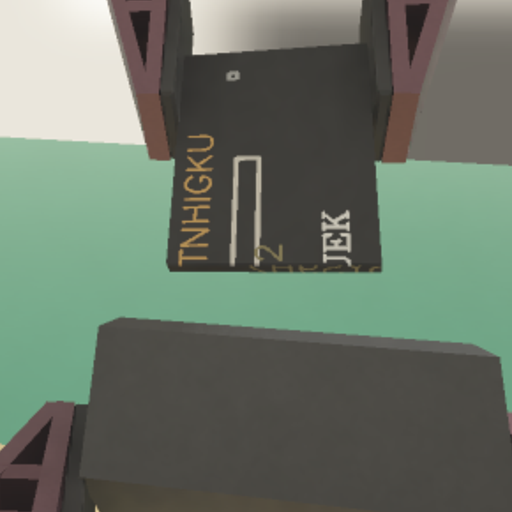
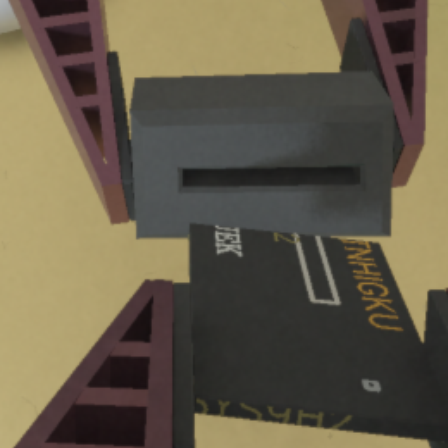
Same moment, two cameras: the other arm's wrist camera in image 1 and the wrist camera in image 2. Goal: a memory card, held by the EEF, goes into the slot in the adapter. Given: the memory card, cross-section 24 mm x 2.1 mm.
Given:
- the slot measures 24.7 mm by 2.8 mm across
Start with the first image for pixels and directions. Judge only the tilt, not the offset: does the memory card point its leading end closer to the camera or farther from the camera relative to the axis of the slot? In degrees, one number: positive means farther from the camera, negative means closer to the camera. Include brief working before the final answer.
Leading end at [271, 269]
30 mm back along its center line: [273, 65]
If it were straight, that would be at [274, 62]
The difference has a component of 2.1 px farther from the camera
At about 4.67 px/mm, that's 2.1 / 4.67 = 0.4 mm
Its tail end leans asin(0.4 / 30) = 1° that way, so its leading end points closer to the camera
Answer: -1

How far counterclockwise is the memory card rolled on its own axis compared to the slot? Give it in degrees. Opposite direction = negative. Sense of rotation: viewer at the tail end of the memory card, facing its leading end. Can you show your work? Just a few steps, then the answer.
Across its leading end, its midline runs from [167, 268] to [382, 269]
Matched to the slot, that would run from [165, 262] to [381, 275]
So it's rolled about 7° clockwise
Answer: -7

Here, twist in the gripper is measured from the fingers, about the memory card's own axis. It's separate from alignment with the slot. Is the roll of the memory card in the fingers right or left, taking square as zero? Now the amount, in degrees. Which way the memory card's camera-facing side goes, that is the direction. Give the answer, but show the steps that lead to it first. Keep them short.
Across its leading end, its midline runs from [167, 268] to [382, 269]
Square in the fingers, that would run from [166, 264] to [381, 273]
So it's rolled about 5° left
Answer: 5 degrees left

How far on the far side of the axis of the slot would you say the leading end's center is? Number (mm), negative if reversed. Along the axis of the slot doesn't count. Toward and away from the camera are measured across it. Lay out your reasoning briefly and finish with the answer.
The first image: leading end at [271, 269], slot at [273, 358]
The second image: leading end at [282, 239], slot at [271, 178]
Let g be the gap along the axis, d the offset away from the first image's camera, and s the offset to the right in the first image
s ≈ -0.4 mm
In the first image it looks 9.9 mm out along the axis: 0.94 g - 0.34 d = 9.9
In the second image it looks 7.6 mm out along the axis: 0.44 g + 0.88 d - 0.2 s = 7.6
Solving: g = 11.5 mm, d = 2.8 mm
Answer: +2.8

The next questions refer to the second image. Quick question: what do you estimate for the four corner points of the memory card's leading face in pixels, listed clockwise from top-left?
[189, 222], [378, 241], [376, 256], [188, 236]

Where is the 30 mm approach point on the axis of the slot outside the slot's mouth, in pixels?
[299, 303]

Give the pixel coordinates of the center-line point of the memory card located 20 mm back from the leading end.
[305, 338]

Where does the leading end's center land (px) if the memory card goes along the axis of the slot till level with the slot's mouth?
[273, 197]

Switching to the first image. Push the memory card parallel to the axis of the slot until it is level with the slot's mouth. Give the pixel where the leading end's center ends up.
[269, 367]

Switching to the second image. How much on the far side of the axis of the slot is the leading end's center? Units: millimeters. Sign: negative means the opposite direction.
+2.8

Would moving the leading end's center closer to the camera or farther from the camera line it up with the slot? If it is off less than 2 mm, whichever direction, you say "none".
closer
